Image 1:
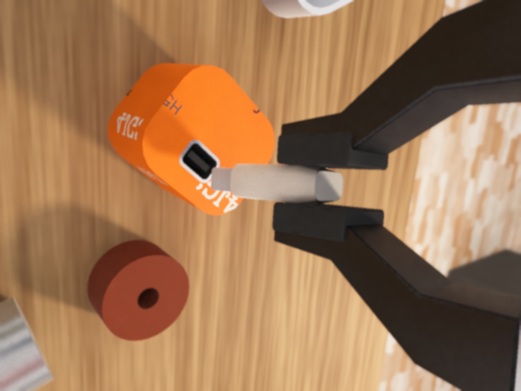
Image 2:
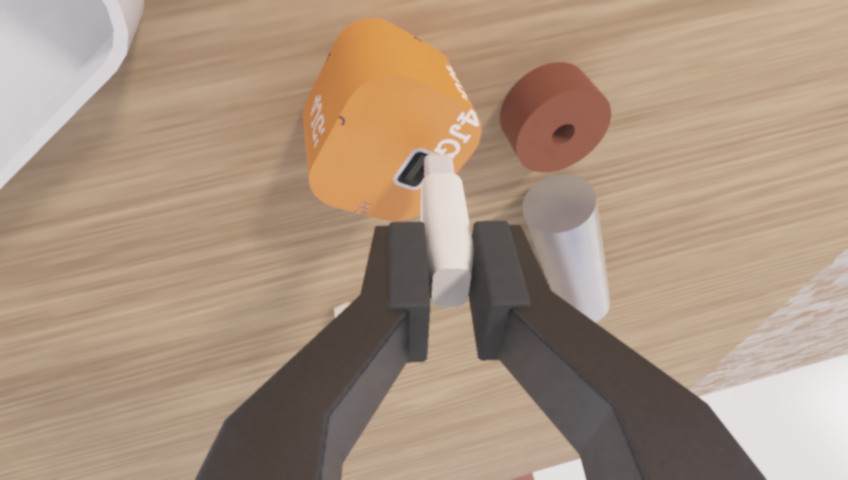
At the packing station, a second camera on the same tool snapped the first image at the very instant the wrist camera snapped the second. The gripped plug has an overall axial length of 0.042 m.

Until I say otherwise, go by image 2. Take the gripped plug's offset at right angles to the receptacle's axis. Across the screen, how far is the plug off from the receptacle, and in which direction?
5.2 mm to the right
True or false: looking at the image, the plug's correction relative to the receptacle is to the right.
False
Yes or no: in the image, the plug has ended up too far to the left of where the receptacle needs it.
No
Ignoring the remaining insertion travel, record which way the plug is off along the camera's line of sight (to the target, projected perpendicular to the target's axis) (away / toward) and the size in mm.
Toward, 4.0 mm
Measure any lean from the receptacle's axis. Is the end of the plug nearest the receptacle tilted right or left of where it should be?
right
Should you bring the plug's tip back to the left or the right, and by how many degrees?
The left, 8°
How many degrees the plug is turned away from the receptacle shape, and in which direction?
31° counterclockwise
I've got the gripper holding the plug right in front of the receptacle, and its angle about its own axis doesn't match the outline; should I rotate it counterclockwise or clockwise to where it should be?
Rotate it 31° clockwise.
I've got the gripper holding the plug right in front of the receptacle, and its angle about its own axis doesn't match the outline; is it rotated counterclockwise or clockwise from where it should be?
It's rotated 31° counterclockwise from where it should be.
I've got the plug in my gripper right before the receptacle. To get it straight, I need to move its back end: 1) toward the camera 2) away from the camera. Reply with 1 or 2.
2
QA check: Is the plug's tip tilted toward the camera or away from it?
The tip is tilted 10° away from the camera.
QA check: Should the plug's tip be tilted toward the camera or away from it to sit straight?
The tip should be tilted 10° toward the camera.
